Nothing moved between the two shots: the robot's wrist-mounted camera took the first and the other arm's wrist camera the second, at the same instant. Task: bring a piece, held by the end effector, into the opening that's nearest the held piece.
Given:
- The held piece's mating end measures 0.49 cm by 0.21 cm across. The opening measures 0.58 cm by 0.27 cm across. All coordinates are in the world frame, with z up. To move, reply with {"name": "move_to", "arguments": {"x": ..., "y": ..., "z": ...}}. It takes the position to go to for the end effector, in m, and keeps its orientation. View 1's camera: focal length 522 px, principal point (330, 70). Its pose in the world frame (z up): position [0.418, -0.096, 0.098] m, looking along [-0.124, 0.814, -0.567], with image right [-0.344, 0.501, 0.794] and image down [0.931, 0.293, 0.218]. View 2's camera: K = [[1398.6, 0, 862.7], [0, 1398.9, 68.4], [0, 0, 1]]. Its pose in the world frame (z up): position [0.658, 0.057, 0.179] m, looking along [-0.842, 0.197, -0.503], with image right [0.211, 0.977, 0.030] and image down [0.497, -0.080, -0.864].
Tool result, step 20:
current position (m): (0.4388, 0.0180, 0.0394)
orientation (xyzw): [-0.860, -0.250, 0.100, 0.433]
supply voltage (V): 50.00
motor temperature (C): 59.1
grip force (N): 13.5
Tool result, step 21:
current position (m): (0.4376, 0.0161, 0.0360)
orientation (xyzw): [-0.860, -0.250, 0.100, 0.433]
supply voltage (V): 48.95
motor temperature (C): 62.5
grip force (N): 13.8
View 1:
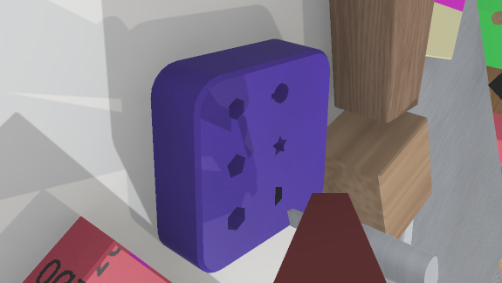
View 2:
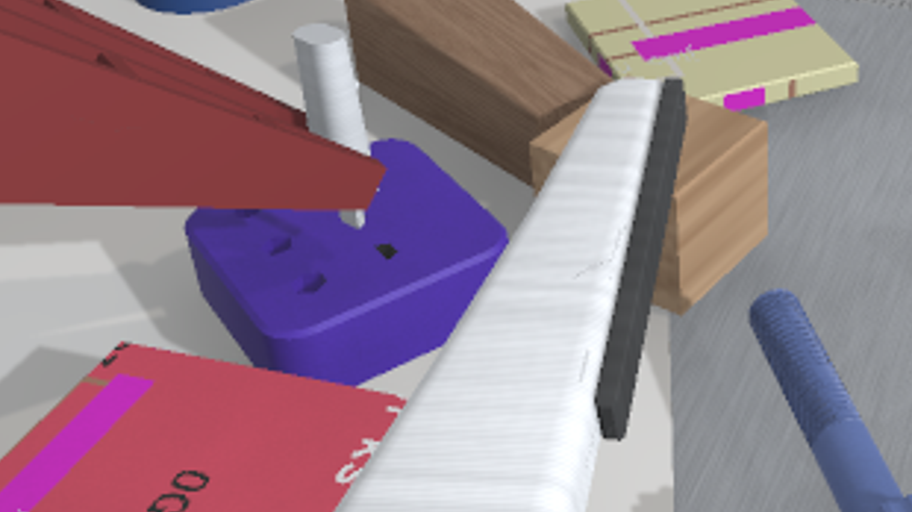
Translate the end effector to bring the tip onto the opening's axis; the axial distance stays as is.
{"name": "move_to", "arguments": {"x": 0.4350, "y": 0.0204, "z": 0.0360}}
